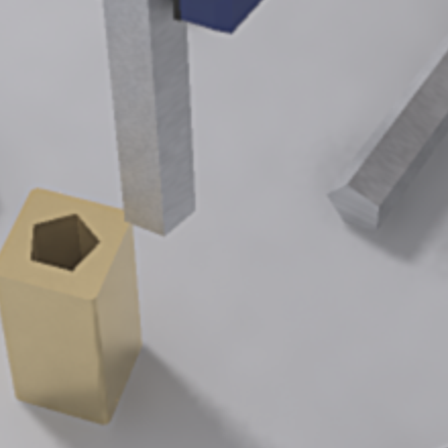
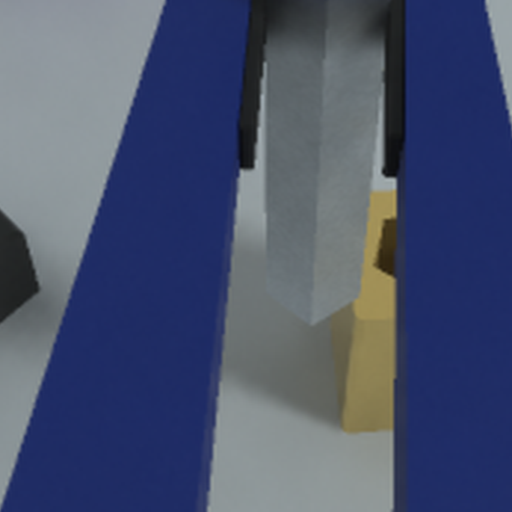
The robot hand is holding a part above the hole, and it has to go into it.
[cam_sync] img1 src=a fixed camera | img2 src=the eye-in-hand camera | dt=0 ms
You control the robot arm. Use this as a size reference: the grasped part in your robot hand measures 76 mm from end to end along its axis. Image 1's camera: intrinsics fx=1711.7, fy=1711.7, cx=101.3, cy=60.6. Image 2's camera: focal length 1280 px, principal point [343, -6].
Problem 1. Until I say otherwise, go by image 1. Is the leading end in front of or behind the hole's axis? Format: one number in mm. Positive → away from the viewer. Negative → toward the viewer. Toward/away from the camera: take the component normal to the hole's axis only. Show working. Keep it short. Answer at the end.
Image 1: leading end at [158, 206], hole at [62, 242]
Image 2: leading end at [313, 281], hole at [415, 250]
Let g be the gap along the axis, d the offset away from image 1's camera, and s the offset to the right in image 1
s ≈ 16.1 mm
In image 1 it looks 3.6 mm out along the axis: 0.61 g + 0.79 d - 0.04 s = 3.6
In image 2 it looks -6.2 mm out along the axis: 0.49 g - 0.65 d - 0.58 s = -6.2
Solving: g = 6.7 mm, d = 0.2 mm
So: 0.2

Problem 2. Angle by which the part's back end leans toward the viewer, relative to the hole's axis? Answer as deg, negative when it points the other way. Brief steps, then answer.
If it were straight, the part would be seen about 38° from end-on
It's seen about 37° from end-on
Its back end leans 38 - 37 = 1° toward the viewer, so its leading end points away from the viewer
So: 1

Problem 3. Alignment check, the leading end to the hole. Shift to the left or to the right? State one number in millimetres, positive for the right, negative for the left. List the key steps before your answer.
Leading end at [158, 206], hole at [62, 242]
Gap along the axis ≈ 6.6 mm
Pushed straight in, it lands at [159, 231]
Its miss has a component of 97.8 px to the right
Scale that way ≈ 6.08 px/mm
Offset = 97.8 / 6.08 = 16.1 mm
So: -16.1

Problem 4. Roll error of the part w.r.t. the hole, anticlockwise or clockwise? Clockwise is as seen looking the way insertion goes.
Clockwise
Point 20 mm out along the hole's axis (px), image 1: [52, 164]
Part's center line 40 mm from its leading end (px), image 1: [146, 40]
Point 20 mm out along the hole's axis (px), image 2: [431, 169]
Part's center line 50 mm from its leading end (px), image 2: [326, 20]
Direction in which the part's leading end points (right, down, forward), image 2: [-0.04, 0.67, 0.74]
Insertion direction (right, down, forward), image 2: [-0.05, 0.64, 0.76]
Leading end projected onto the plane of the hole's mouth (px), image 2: [311, 305]

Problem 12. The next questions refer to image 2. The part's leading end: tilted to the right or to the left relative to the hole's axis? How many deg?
Right, 1°
